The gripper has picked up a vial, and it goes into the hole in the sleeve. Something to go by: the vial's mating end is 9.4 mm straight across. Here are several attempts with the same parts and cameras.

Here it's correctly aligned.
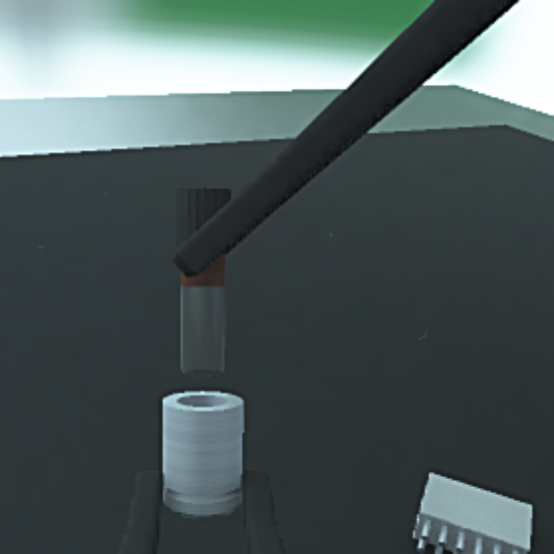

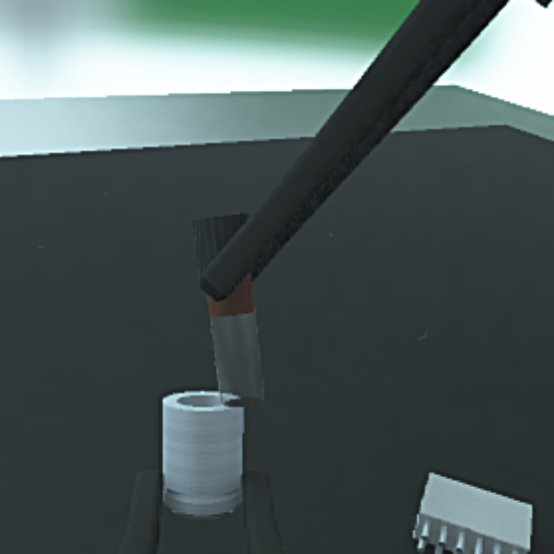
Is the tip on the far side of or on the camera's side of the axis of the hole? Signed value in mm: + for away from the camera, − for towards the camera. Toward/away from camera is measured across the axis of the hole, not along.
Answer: -3.6
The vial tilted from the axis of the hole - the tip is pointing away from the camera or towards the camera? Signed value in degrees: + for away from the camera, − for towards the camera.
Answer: -1
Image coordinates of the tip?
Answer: [242, 402]

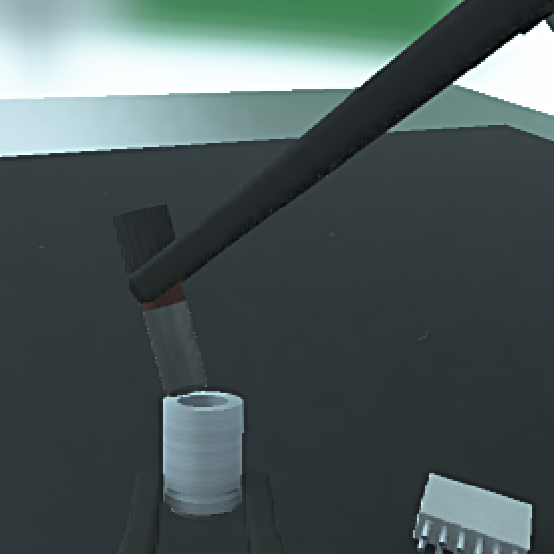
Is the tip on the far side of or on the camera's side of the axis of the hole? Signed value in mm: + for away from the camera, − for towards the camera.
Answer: -2.2
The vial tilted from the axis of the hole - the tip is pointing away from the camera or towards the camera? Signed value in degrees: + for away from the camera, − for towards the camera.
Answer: 0
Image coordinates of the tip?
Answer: [186, 390]
